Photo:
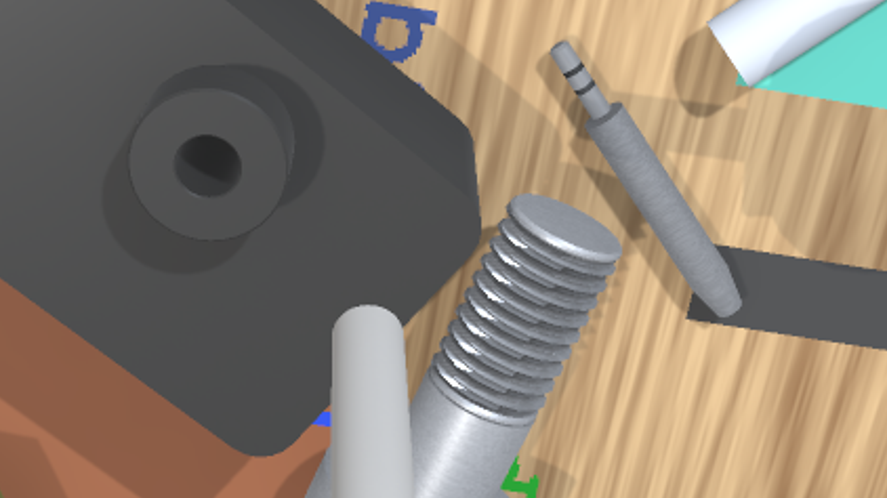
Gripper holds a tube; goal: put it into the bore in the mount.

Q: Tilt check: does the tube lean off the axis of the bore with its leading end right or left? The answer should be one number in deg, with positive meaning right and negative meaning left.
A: -3
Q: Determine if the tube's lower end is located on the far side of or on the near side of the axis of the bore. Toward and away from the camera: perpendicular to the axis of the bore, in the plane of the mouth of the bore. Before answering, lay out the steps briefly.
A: Leading end at (367, 336), bore at (207, 167)
Gap along the axis ≈ 37.8 mm
Pushed straight in, it lands at (374, 220)
Its miss has a component of 20.2 px to the far side
Scale that way ≈ 6.8 px/mm
Offset = 20.2 / 6.8 = 3.0 mm
So: Far side
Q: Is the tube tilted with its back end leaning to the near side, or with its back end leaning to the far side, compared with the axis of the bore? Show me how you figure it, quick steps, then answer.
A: If it were straight, the tube would be seen about 25° from end-on
It's seen about 29° from end-on
Its back end leans 29 - 25 = 4° to the far side, so its leading end points to the near side
So: Far side
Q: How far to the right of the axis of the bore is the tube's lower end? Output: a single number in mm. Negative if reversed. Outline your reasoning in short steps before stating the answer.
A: Leading end at (367, 336), bore at (207, 167)
Gap along the axis ≈ 37.8 mm
Pushed straight in, it lands at (374, 220)
Its miss has a component of 174.4 px right
Scale that way ≈ 7.27 px/mm
Offset = 174.4 / 7.27 = 24.0 mm
So: 24.0
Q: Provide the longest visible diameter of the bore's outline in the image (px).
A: 65 px
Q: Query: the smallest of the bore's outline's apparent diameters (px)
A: 60 px
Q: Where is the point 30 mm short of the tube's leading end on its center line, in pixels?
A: (372, 479)
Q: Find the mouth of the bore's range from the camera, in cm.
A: 23.2 cm
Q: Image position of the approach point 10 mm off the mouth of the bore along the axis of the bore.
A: (199, 192)
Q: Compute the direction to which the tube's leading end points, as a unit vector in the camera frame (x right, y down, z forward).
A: [-0.02, -0.47, 0.88]
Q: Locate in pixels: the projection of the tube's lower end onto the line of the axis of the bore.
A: (171, 275)
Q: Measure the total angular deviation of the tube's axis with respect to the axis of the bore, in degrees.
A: 4°
